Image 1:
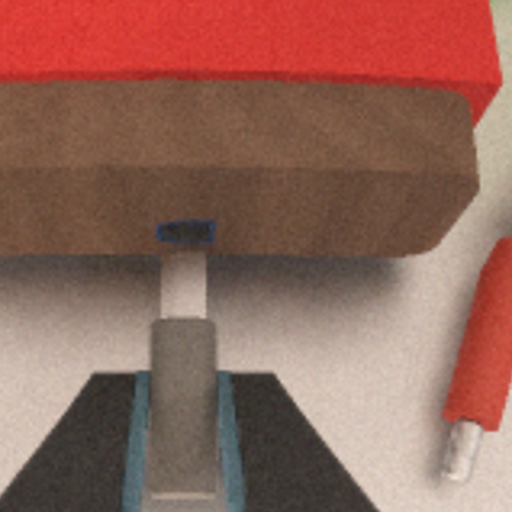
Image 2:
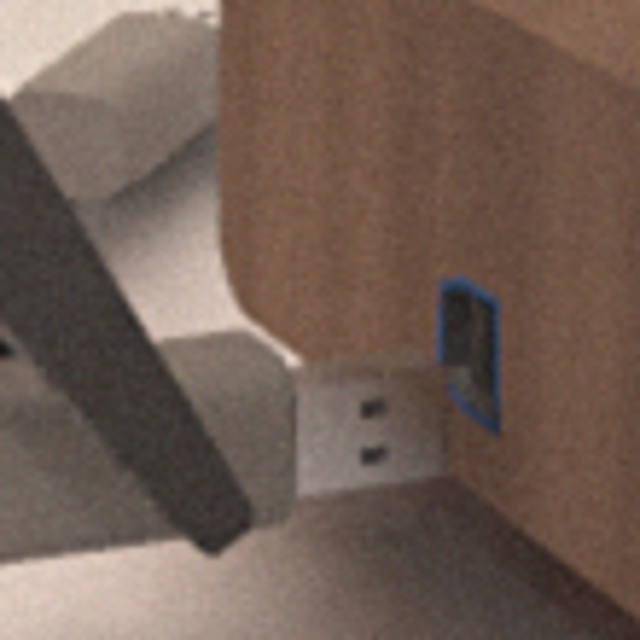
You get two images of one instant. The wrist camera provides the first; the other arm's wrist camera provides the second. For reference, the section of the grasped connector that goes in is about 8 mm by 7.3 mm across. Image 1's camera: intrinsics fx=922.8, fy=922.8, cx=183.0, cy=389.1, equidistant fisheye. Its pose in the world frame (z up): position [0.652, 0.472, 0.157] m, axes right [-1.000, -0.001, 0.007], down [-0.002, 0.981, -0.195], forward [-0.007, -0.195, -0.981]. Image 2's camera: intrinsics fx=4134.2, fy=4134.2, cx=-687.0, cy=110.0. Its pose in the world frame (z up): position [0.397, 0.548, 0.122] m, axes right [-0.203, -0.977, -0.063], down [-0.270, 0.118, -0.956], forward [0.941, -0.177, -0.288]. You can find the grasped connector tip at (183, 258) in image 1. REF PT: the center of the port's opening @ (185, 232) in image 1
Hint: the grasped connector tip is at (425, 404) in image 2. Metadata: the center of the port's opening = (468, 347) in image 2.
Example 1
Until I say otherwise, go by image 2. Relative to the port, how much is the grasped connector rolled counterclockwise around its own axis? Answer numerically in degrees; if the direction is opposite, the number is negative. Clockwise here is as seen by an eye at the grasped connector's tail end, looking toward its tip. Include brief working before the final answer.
Across its tip, its midline runs from (425, 457) to (426, 351)
Matched to the port, that would run from (424, 456) to (426, 351)
So it's rolled about 0°
=> 0
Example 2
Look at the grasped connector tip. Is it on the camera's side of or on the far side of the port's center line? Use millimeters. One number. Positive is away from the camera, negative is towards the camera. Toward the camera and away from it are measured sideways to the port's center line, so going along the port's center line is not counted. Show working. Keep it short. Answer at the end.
Image 2: tip at (425, 404), port at (468, 347)
Image 1: tip at (183, 258), port at (185, 232)
Let g be the gap along the axis, d the offset away from image 2's camera, and s the offset downward in image 2
s ≈ 3.5 mm
In image 2 it looks 3.5 mm out along the axis: 0.9 g + 0.43 d = 3.5
In image 1 it looks -0.3 mm across the axis (right is positive): -0.92 d + 0.38 s = -0.3
Solving: g = 3.0 mm, d = 1.8 mm
=> 1.8
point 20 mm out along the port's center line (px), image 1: (185, 352)
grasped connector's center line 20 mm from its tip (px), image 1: (183, 376)
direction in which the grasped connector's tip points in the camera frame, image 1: [0.00, -0.98, 0.20]
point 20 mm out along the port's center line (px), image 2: (203, 384)
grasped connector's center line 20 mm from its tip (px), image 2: (160, 440)
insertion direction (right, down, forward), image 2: [0.98, -0.12, 0.18]
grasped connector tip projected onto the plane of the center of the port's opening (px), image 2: (466, 398)
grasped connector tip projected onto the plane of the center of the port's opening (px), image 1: (183, 240)
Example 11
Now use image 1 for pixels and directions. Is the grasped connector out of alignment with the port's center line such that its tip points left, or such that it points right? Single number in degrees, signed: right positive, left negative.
0
